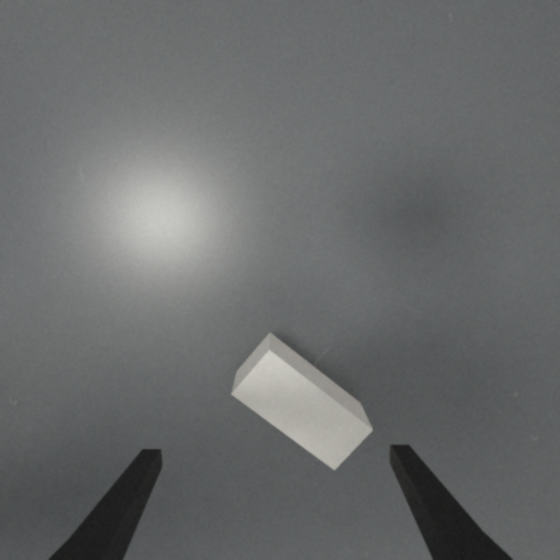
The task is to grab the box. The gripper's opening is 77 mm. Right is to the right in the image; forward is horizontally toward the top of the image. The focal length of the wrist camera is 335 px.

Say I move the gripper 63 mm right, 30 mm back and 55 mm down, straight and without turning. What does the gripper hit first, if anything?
The box
